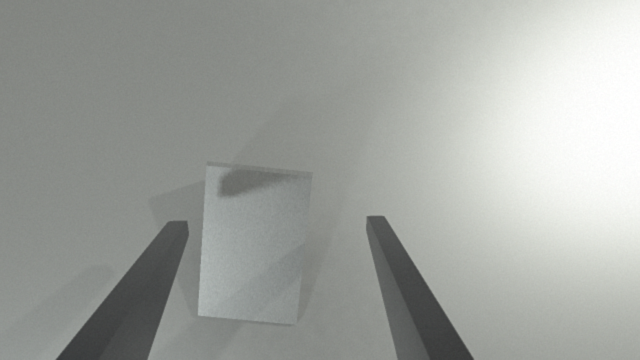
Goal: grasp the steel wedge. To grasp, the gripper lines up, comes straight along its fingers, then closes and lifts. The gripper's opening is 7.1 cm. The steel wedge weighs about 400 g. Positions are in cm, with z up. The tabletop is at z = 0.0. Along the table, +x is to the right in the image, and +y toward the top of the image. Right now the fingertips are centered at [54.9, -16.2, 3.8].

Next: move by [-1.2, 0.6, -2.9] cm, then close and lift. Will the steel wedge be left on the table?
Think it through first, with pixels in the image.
Open fingertips: [179, 218] and [331, 214]
Their height above the table: 0.9 cm
Way in: clear.
The fingers overlap it by 1.5 cm from their tips.
Width at the pads: 4.7 cm
Once gripped, the pads press on it about 5° from head-on.
Weight: about 400 g
Center of mass: [257, 226]
The pads can hold that.
Answer: No

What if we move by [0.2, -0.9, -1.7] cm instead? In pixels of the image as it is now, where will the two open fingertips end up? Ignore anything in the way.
[202, 252] and [366, 247]

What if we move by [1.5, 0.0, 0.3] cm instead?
[225, 226] and [405, 221]

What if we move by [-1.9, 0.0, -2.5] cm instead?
[159, 231] and [316, 226]

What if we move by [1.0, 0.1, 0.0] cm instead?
[214, 224] and [391, 219]

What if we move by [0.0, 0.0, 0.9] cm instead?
[181, 225] and [370, 220]

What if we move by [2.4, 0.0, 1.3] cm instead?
[246, 224] and [435, 219]
